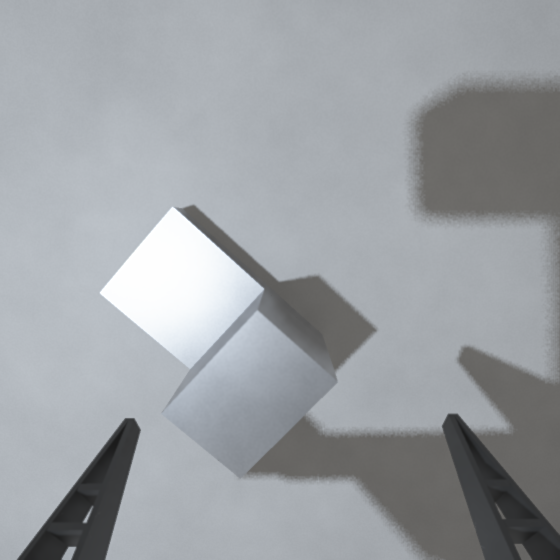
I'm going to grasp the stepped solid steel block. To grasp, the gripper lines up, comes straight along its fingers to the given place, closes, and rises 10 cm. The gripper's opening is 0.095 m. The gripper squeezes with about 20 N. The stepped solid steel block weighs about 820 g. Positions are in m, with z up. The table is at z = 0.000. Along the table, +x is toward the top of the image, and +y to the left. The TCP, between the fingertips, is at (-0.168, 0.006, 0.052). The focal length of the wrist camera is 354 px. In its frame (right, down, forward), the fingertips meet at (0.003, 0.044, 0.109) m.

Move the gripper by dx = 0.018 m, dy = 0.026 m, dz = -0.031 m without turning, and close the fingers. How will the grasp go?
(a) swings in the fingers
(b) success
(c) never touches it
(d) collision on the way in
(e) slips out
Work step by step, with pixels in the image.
Open fingertips: (100, 336) and (344, 331)
Their height above the table: 0.021 m
Way in: clear.
The fingers overlap it by 0.033 m from their tips.
Width at the pads: 0.056 m
Once gripped, the pads press on it head-on.
Weight: about 820 g
Center of mass: (234, 344)
The pads can hold that.
Answer: b

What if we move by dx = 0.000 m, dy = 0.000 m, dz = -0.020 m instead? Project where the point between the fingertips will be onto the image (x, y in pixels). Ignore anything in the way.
(289, 391)

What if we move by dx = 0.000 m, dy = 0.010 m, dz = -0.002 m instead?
(256, 417)

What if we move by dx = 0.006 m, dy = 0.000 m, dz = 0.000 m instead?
(290, 402)

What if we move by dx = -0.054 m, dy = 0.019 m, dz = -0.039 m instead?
(246, 486)
